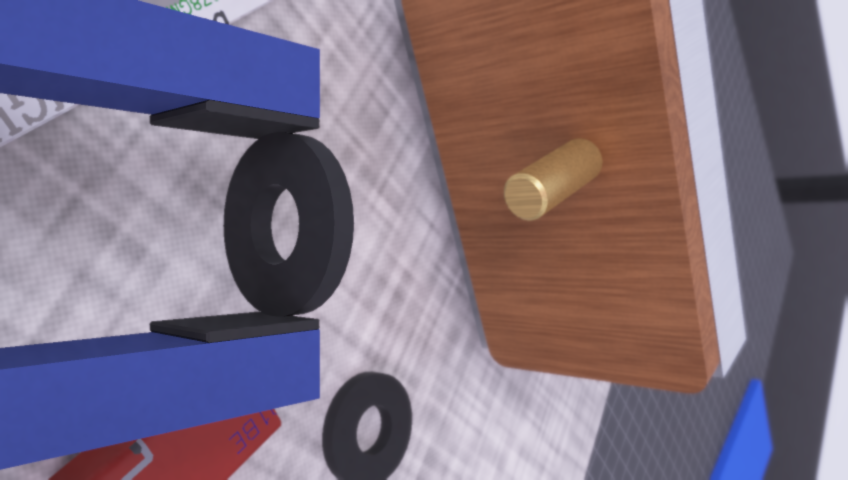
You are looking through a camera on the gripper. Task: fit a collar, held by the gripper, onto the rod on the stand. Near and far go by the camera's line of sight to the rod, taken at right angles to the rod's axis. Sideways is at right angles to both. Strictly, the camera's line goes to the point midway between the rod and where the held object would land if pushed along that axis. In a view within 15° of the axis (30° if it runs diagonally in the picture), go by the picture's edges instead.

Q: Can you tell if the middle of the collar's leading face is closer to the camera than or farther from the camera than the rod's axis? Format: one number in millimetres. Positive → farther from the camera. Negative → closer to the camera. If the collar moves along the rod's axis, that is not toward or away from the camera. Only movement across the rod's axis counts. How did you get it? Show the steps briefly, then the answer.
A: Leading end at (294,224), rod at (523,198)
Gap along the axis ≈ 48.3 mm
Pushed straight on, it lands at (462,143)
Its miss has a component of 26.4 px farther from the camera
Scale that way ≈ 3.8 px/mm
Offset = 26.4 / 3.8 = 6.9 mm
Answer: 6.9

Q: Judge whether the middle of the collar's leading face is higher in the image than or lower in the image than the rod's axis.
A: higher

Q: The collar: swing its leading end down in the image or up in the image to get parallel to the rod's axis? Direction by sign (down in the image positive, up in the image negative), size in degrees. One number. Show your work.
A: Leading end at (294,224)
10 mm back along its center line: (241,223)
If it were straight, that would be at (246,248)
The difference has a component of 23.5 px up in the image
At about 6.57 px/mm, that's 23.5 / 6.57 = 3.6 mm
Its back end leans asin(3.6 / 10) = 21° that way, so its leading end points down in the image
Answer: -21
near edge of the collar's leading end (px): (351,191)
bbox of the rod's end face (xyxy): [505, 178, 542, 218]
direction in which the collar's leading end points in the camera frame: [0.67, 0.00, 0.75]
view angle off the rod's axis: 37 degrees
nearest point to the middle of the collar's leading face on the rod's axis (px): (368,300)
